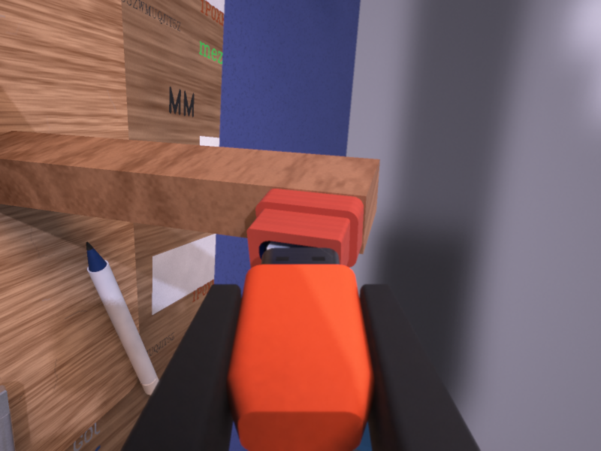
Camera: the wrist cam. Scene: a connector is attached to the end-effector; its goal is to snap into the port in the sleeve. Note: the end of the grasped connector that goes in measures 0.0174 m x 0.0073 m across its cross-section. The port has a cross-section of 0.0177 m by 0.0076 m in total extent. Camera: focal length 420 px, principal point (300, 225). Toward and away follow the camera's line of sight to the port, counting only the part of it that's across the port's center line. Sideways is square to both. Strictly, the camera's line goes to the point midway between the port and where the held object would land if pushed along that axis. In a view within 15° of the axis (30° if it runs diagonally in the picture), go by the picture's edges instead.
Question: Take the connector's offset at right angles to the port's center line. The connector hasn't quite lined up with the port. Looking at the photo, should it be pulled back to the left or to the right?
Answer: It should be pulled back to the left.
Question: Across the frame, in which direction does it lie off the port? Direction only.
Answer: right
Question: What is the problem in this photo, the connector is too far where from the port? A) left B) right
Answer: B
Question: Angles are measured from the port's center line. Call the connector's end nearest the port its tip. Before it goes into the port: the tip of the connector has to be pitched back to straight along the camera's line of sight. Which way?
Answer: Toward the lens
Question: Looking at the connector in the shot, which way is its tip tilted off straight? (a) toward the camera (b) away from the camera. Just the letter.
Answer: b
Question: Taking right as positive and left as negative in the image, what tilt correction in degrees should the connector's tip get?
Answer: 15.3°
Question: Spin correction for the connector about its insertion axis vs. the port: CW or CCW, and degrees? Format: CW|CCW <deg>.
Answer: CCW 1.7
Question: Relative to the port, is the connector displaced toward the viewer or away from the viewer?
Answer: Toward the viewer
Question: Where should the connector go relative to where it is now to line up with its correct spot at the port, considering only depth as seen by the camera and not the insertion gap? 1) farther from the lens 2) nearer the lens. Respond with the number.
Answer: 1
